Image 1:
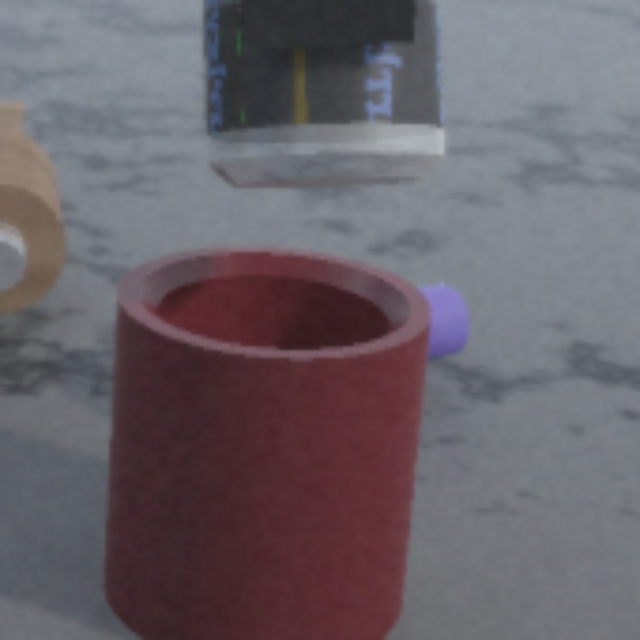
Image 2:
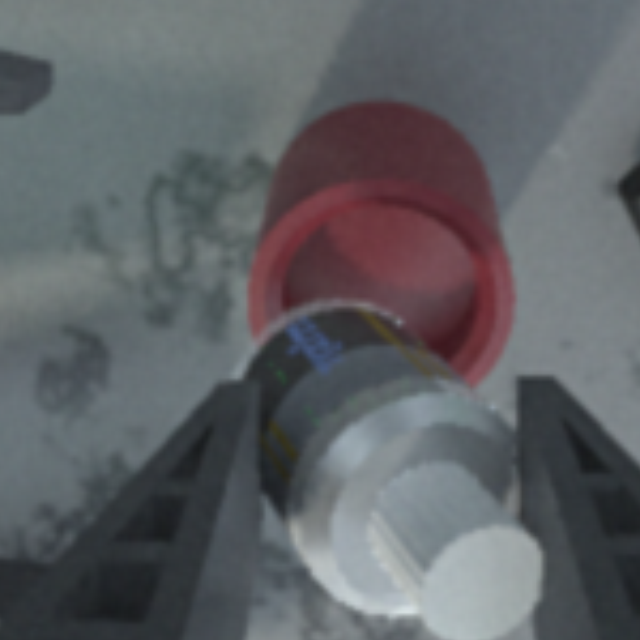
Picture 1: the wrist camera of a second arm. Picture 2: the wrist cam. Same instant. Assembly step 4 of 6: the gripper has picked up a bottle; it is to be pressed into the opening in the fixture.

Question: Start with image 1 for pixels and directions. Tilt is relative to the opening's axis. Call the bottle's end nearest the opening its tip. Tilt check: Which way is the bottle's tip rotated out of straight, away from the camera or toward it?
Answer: The tip is rotated 19° toward the camera.

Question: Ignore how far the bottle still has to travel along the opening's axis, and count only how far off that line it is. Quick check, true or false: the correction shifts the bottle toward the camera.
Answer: False

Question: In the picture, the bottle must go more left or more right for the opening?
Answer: More left

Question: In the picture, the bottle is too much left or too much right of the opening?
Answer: Too much right

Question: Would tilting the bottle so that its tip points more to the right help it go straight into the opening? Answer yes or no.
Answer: no
